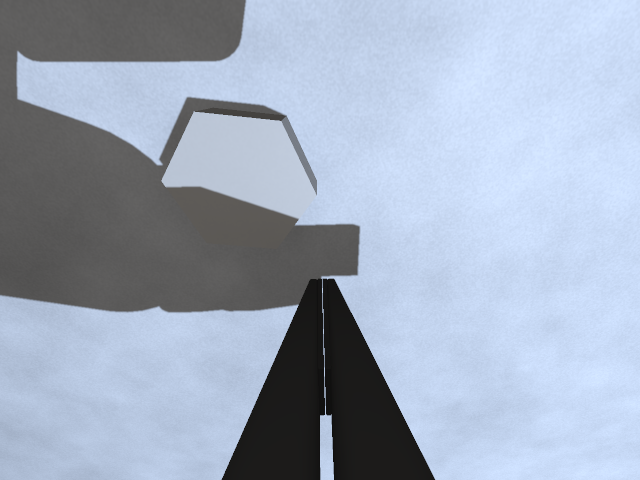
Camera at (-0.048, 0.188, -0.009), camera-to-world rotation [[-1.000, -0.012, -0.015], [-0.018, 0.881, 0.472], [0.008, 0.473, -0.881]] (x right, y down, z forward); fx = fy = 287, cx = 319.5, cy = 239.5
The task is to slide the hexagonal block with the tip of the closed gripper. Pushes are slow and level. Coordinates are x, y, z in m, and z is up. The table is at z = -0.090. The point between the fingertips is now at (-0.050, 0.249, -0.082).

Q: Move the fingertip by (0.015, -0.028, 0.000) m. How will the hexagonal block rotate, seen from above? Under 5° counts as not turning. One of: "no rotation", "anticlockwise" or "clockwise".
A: no rotation

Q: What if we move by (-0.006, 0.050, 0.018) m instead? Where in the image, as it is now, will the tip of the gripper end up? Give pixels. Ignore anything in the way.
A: (338, 444)
